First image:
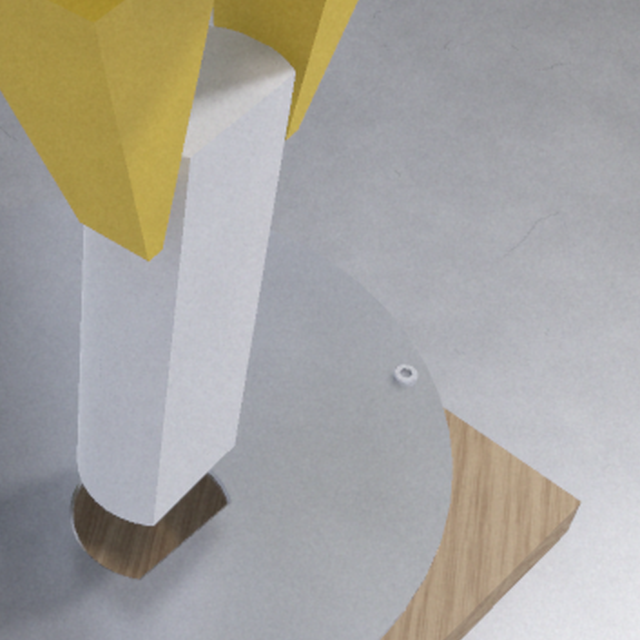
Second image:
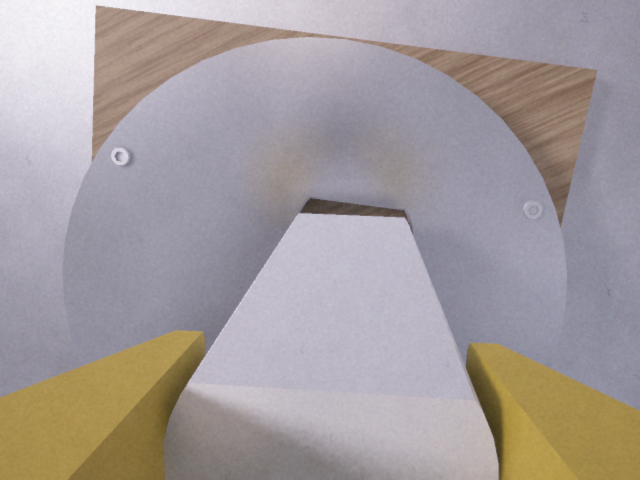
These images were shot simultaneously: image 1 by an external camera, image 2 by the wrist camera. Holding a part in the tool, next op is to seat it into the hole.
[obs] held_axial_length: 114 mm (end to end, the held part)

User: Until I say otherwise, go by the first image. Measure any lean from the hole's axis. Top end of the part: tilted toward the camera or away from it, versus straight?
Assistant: Away
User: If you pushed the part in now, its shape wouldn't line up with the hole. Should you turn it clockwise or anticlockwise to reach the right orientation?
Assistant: Turn it clockwise.
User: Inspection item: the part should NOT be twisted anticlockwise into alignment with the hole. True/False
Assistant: True
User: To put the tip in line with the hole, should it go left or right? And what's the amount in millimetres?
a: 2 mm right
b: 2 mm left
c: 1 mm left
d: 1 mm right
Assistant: c
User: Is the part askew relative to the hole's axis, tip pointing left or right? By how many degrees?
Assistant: left, 1°
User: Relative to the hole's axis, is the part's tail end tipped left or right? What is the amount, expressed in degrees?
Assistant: right, 1°
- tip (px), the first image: (158, 460)
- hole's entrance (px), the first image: (151, 511)
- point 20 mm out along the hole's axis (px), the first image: (154, 466)
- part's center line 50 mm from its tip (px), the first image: (171, 322)
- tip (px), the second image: (349, 251)
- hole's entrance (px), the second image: (352, 237)
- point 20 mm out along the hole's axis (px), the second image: (353, 251)
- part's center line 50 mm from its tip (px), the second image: (344, 302)
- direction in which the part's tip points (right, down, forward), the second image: [0.07, -0.24, 0.97]
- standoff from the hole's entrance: 21 mm
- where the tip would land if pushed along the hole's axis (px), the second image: (349, 236)
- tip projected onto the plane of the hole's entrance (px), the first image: (155, 509)
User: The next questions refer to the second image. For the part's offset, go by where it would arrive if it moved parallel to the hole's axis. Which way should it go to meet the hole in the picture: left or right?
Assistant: Right
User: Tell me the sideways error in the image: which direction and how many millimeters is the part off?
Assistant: Left, 1 mm
